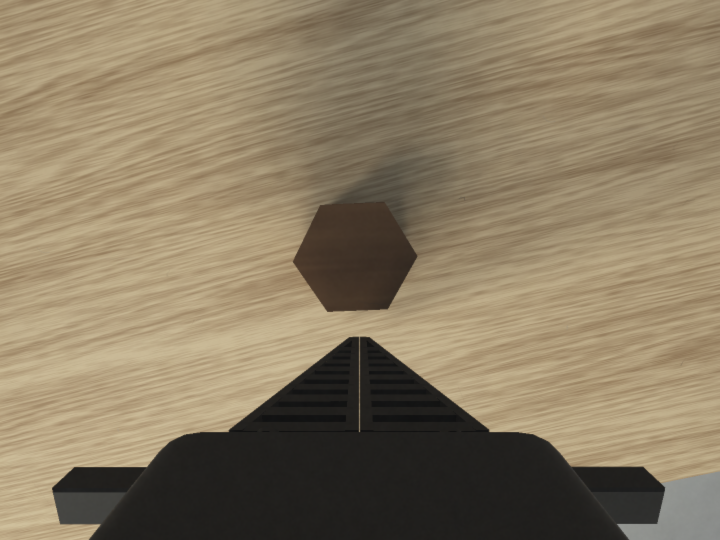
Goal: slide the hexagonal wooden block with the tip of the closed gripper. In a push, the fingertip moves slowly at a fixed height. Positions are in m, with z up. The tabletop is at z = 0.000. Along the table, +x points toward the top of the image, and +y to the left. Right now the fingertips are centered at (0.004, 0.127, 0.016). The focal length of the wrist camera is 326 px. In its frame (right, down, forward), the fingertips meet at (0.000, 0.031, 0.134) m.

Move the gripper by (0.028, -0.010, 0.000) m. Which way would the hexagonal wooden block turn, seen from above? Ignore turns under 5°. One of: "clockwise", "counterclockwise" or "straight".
counterclockwise

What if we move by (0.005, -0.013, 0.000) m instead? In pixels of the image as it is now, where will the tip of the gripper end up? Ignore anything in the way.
(390, 333)

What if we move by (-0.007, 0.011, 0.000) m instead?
(333, 362)
